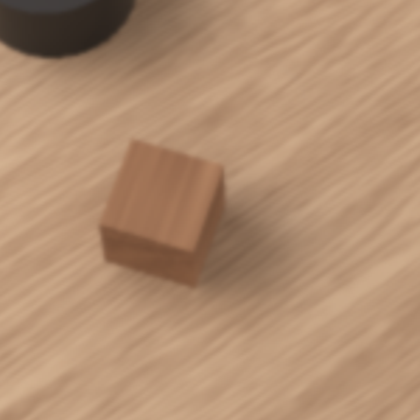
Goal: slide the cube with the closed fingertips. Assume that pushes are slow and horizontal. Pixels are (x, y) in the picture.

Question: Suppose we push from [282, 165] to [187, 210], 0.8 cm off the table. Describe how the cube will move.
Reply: It slides along with almost no turn.
